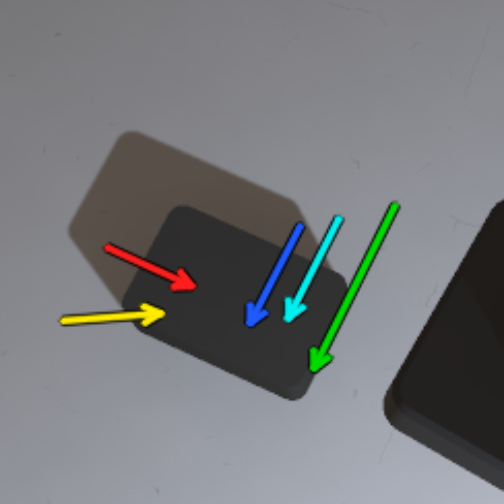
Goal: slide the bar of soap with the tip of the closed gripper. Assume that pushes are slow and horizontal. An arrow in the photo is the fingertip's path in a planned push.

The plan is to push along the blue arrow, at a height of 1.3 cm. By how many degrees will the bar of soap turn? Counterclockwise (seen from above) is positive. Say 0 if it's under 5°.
-31
